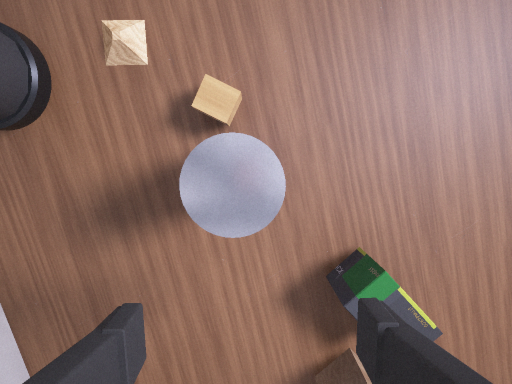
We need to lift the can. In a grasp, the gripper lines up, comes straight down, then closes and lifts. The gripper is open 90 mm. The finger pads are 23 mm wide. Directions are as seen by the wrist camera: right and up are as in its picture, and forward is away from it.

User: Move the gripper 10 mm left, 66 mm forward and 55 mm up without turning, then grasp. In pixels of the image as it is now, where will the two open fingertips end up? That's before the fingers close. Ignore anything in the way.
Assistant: [167, 197] and [306, 195]

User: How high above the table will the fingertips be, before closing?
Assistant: 91 mm

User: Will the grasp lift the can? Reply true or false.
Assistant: true

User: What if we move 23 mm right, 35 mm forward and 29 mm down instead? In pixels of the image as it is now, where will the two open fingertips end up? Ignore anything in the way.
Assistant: [210, 354] and [376, 350]

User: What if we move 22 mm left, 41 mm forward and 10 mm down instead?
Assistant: [132, 314] and [293, 310]
